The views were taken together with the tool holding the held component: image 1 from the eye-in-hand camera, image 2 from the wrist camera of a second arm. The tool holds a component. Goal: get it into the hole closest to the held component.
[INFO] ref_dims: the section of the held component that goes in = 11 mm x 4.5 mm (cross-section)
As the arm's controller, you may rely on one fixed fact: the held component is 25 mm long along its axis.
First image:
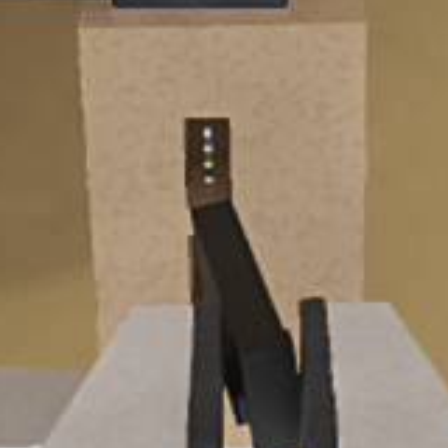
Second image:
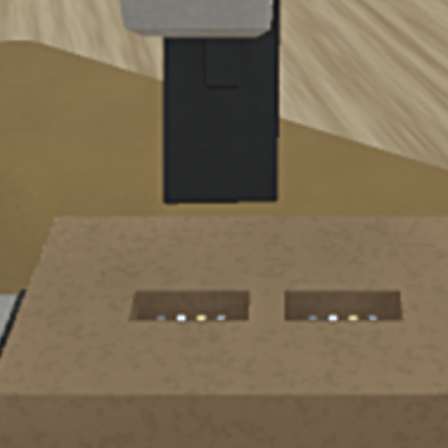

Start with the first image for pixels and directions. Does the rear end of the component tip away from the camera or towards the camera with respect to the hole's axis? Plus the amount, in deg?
0 deg
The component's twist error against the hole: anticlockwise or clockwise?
The twist error is anticlockwise.
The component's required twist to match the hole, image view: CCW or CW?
CW
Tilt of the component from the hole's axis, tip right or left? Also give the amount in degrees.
left, 13 deg
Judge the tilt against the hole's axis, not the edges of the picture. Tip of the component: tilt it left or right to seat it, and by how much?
Right by 13°
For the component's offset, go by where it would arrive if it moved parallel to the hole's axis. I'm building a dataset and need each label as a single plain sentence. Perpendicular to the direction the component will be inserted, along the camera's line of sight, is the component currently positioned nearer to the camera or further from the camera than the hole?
It is positioned further from the camera.
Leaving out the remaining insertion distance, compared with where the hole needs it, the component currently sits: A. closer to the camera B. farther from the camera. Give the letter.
B
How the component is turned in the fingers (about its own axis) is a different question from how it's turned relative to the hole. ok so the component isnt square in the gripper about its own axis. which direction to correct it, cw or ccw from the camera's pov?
cw
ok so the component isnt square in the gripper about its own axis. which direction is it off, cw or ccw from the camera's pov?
ccw
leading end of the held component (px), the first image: (217, 245)
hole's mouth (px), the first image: (207, 163)
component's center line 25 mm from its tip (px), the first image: (274, 401)
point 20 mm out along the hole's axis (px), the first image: (203, 266)
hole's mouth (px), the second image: (190, 305)
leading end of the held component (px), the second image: (219, 197)
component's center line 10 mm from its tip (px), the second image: (220, 96)
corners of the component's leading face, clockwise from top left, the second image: (162, 192), (273, 190), (278, 203), (162, 205)
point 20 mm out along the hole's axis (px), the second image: (183, 124)
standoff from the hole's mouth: 0.012 m
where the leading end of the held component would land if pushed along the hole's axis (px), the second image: (222, 299)
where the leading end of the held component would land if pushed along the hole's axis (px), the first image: (218, 187)
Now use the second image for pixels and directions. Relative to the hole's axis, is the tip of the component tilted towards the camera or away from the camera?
towards
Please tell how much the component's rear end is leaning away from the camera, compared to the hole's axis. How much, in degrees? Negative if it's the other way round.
13
